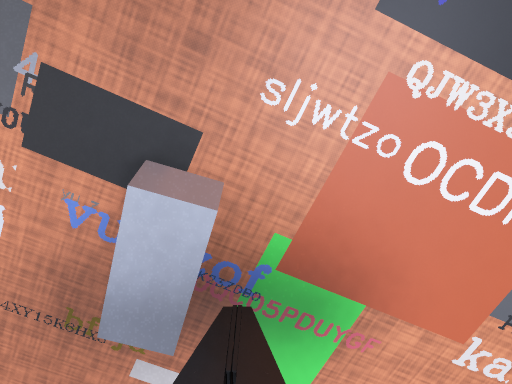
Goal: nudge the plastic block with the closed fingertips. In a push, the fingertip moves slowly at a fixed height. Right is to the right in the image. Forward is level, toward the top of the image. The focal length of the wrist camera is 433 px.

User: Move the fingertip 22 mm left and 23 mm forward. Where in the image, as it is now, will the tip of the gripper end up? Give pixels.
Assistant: [170, 258]

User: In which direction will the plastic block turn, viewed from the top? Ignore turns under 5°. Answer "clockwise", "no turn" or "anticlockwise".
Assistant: no turn

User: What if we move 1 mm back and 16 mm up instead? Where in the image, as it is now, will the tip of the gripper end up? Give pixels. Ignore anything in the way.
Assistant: [234, 351]

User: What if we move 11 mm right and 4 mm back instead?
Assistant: [269, 324]

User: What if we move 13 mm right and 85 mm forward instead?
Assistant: [281, 69]
